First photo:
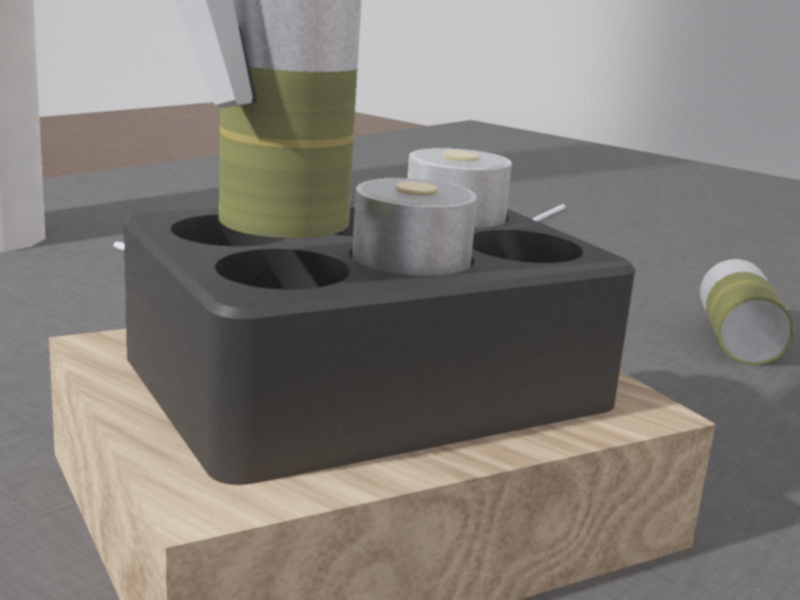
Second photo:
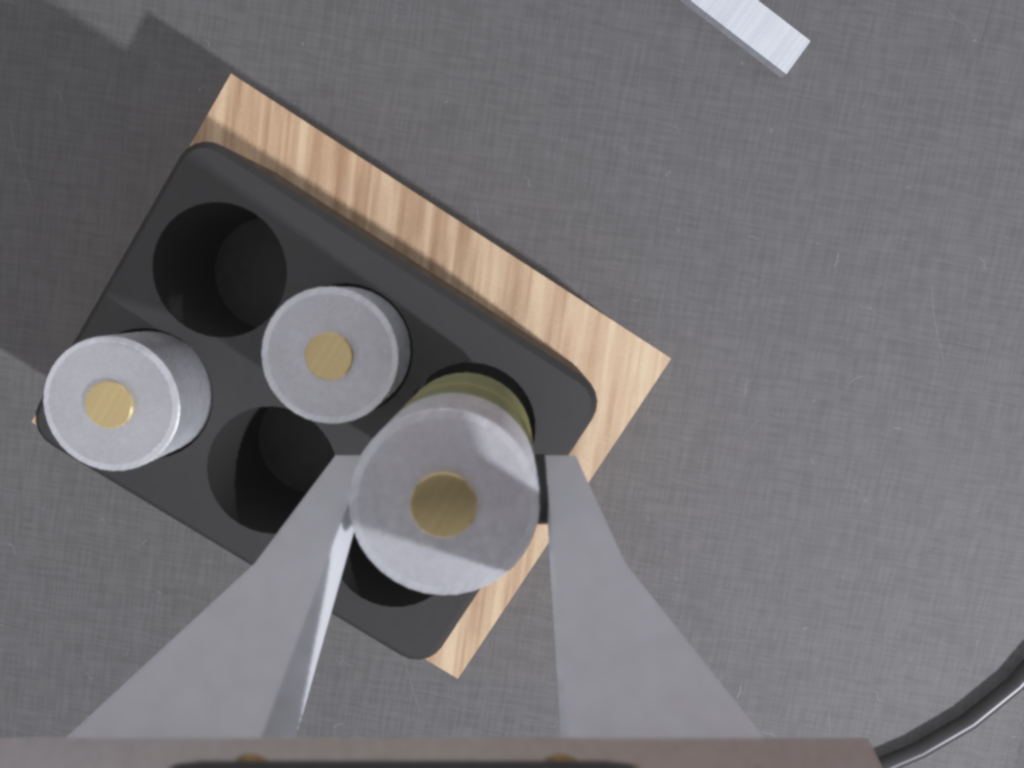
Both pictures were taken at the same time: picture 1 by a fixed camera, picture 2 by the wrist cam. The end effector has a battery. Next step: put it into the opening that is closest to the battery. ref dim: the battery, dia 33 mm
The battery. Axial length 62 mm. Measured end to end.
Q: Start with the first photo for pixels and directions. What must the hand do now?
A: It's lined up and straight, so guide it straight in.
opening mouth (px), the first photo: (283, 267)
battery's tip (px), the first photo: (284, 221)
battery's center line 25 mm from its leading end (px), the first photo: (287, 123)
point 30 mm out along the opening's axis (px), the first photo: (286, 153)
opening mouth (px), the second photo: (470, 427)
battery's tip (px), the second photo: (465, 437)
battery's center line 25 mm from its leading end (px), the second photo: (458, 459)
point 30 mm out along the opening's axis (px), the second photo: (462, 451)
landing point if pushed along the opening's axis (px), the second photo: (468, 429)
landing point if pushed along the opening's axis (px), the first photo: (283, 267)
